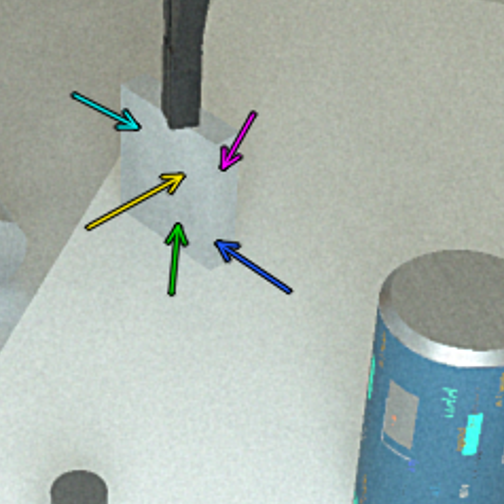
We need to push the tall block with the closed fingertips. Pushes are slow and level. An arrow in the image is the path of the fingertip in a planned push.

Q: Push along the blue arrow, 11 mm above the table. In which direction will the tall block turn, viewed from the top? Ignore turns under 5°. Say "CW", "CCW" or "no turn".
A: no turn
